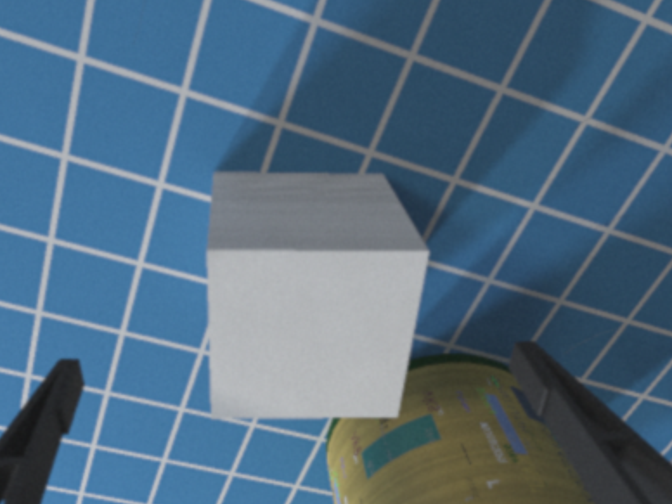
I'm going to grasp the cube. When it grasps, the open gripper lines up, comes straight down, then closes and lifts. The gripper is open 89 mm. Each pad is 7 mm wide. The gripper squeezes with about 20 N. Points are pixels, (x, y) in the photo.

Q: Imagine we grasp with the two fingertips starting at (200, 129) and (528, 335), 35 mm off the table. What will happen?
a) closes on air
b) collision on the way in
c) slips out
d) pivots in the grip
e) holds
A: c
